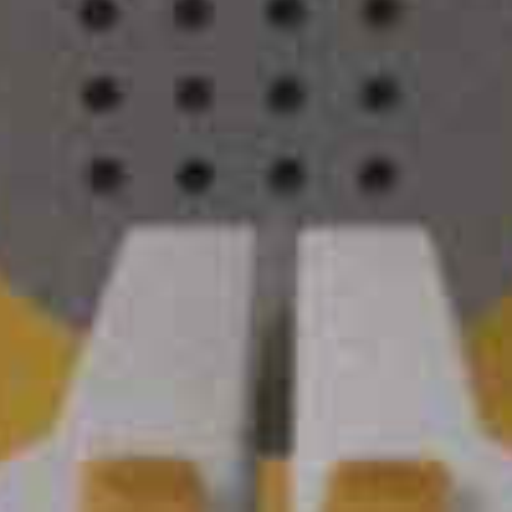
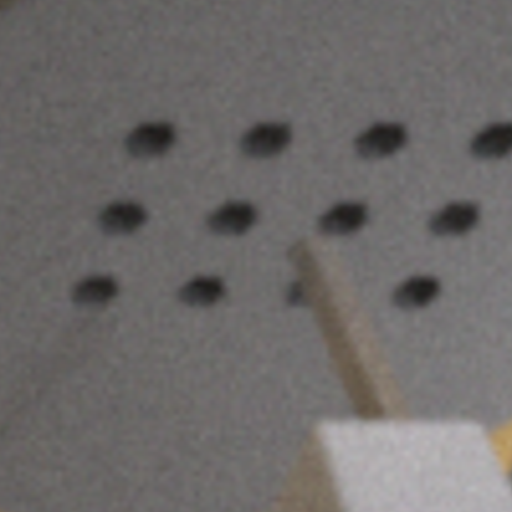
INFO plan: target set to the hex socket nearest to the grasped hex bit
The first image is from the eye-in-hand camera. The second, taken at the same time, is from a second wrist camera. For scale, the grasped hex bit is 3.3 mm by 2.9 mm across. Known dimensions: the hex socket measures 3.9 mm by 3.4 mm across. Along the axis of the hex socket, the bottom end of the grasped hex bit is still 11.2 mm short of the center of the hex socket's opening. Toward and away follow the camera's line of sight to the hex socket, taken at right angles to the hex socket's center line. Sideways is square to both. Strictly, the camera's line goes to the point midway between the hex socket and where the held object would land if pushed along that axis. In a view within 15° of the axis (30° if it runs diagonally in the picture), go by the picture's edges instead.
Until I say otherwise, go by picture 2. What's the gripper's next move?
It's lined up and straight, so guide it straight in.
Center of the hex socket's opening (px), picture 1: (287,176)
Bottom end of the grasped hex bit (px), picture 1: (286,225)
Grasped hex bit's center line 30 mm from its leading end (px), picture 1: (279,393)
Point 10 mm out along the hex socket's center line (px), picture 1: (285,219)
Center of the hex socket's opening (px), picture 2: (265,141)
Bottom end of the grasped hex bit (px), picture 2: (309,248)
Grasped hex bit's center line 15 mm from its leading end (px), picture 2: (380,408)
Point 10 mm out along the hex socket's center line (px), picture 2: (305,236)
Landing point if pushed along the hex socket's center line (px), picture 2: (263,141)
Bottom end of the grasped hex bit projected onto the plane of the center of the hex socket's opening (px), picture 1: (288,177)
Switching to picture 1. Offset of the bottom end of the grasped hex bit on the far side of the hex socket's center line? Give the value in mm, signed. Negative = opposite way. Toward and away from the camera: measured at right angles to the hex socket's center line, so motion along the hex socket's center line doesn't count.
0
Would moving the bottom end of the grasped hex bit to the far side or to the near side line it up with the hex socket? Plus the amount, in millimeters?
0 mm
